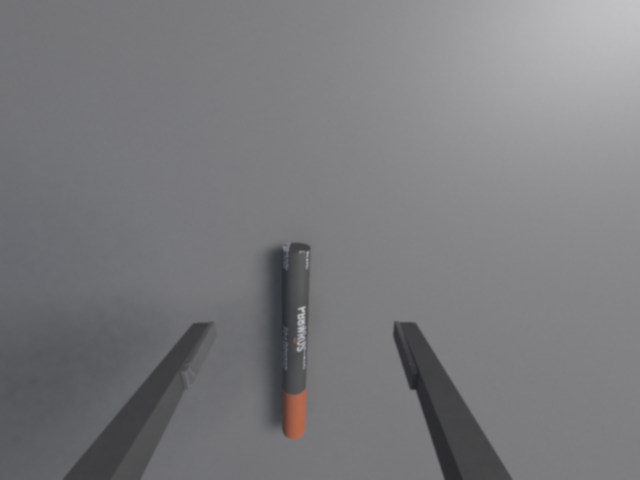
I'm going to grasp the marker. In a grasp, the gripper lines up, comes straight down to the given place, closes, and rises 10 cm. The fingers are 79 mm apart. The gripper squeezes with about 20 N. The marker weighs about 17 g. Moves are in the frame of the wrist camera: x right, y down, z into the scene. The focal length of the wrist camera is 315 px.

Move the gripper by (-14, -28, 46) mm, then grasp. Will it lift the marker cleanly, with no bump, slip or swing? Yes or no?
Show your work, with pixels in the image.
Open fingertips: (218, 259) and (351, 259)
Their height above the table: 3 mm
Way in: clear.
The fingers overlap it by 14 mm from their tips.
Width at the pads: 15 mm
Once gripped, the pads press on it head-on.
Weight: about 17 g
Center of mass: (294, 349), 61 mm horizontally from the middle of where it's gripped
The pads can hold that.
Answer: Yes

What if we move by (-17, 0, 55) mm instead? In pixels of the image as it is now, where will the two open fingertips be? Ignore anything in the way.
(218, 304) and (345, 303)

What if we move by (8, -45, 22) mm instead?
(246, 229) and (399, 228)

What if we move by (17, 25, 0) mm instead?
(254, 385) and (431, 385)

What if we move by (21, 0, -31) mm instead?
(248, 353) and (476, 353)
